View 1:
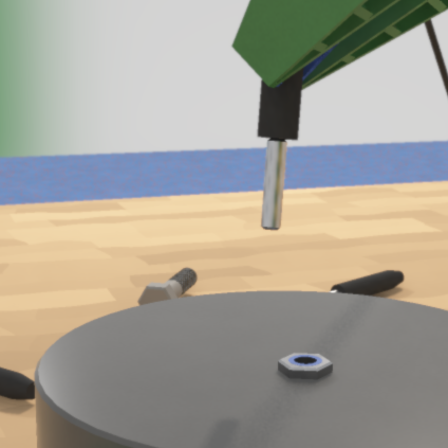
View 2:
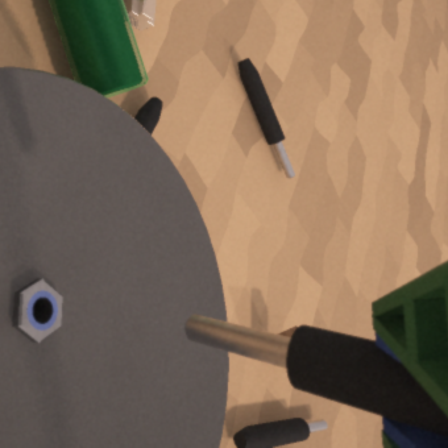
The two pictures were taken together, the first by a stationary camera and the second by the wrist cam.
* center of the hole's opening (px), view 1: (305, 360)
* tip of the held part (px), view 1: (270, 229)
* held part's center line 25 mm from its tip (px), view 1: (280, 102)
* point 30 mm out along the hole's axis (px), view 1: (309, 211)
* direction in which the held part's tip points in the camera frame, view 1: [-0.08, 0.99, 0.10]
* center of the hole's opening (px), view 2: (42, 310)
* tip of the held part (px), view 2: (190, 326)
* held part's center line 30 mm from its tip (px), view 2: (402, 383)
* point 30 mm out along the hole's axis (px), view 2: (172, 314)
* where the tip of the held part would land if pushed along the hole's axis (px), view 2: (85, 321)
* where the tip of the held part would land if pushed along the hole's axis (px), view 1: (268, 348)
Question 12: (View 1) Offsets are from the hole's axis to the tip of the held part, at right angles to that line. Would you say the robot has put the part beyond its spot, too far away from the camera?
Yes
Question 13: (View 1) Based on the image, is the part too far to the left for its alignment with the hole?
Yes
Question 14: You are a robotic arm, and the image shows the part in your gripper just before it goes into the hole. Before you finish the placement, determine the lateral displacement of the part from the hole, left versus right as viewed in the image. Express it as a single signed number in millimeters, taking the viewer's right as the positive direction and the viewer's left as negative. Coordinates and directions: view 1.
-7.5 mm
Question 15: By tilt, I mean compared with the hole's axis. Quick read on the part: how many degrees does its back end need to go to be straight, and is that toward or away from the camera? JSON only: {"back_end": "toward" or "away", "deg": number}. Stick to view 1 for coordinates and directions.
{"back_end": "toward", "deg": 9}
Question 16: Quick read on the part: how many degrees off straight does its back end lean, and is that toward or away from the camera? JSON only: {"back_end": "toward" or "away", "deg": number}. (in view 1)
{"back_end": "away", "deg": 9}
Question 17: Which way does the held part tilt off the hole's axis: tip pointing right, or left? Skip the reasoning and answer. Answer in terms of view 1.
left
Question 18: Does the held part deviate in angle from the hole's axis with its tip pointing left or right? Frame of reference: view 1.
left
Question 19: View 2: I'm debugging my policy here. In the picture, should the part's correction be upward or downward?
Upward
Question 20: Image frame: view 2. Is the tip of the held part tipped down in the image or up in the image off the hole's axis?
up
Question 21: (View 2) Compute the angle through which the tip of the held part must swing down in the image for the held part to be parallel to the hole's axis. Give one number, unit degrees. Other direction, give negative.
+10
